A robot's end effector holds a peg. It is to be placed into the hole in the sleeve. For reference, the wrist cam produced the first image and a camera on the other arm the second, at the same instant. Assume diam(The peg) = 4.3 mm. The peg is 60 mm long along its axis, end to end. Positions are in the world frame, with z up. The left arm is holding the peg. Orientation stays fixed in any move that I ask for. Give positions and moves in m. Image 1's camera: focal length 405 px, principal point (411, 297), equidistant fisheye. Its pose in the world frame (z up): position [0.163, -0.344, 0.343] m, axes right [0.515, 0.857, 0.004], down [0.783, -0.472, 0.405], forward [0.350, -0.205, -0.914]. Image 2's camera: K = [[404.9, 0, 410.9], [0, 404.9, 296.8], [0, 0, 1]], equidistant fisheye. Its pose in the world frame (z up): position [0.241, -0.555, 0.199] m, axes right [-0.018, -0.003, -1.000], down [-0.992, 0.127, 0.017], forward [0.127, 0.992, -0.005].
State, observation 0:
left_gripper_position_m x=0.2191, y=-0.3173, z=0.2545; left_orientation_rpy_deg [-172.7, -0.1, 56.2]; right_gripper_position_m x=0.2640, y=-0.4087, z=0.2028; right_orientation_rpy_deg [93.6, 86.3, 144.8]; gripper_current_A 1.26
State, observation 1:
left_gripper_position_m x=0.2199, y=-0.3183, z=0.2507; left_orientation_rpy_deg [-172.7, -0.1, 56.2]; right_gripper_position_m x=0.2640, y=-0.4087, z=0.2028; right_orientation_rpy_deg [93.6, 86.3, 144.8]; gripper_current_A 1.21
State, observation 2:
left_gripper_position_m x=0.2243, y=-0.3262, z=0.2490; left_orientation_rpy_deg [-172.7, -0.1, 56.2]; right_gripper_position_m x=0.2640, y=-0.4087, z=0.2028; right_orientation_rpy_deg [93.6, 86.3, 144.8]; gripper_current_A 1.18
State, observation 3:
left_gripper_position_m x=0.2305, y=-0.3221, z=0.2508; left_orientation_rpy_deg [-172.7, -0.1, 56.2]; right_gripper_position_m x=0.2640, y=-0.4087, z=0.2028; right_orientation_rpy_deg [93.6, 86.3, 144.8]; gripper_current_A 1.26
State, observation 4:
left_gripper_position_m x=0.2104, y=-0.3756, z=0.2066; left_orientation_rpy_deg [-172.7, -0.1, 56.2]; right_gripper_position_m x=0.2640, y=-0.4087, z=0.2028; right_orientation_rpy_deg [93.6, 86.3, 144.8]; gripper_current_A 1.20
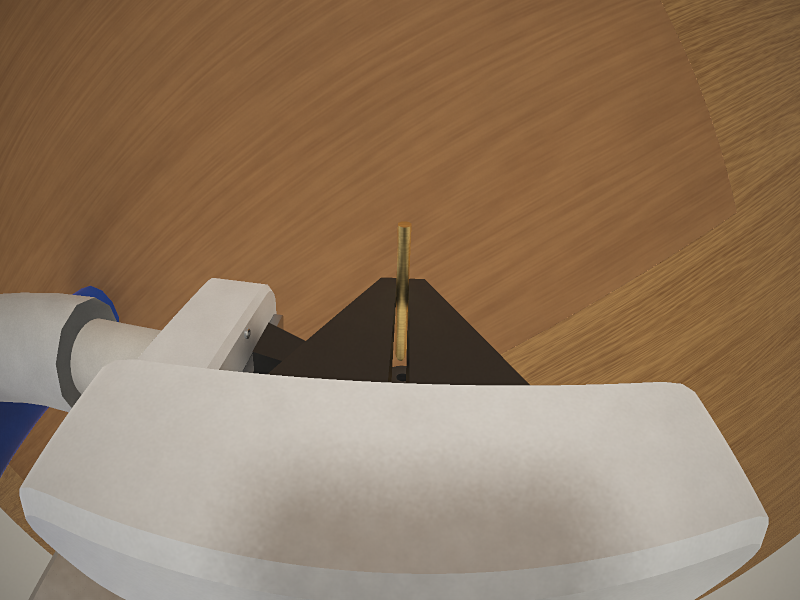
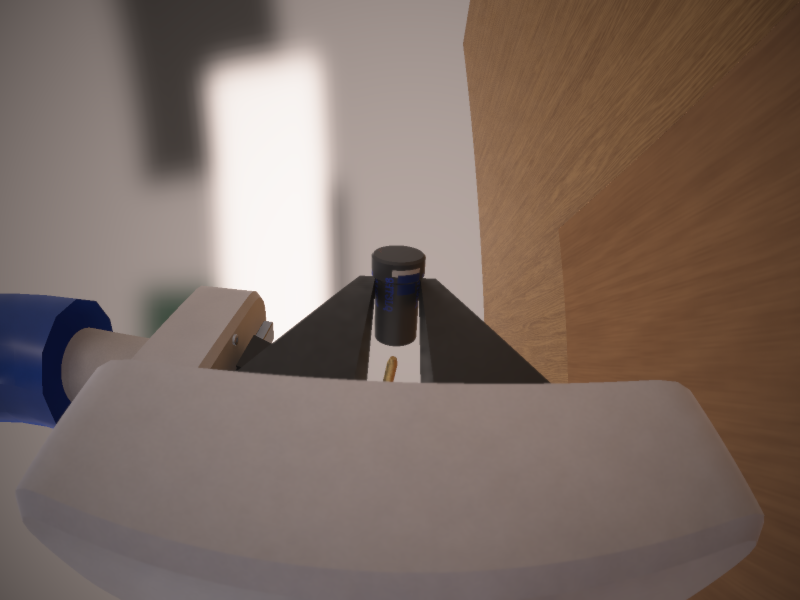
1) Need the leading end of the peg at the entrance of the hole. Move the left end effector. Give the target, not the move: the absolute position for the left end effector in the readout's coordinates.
x=0.2194, y=-0.3802, z=0.2055
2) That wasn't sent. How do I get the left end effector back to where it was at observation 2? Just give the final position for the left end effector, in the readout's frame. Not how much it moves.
x=0.2243, y=-0.3262, z=0.2490
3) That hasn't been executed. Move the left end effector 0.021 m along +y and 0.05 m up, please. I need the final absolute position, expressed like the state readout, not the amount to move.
x=0.2104, y=-0.3546, z=0.2566
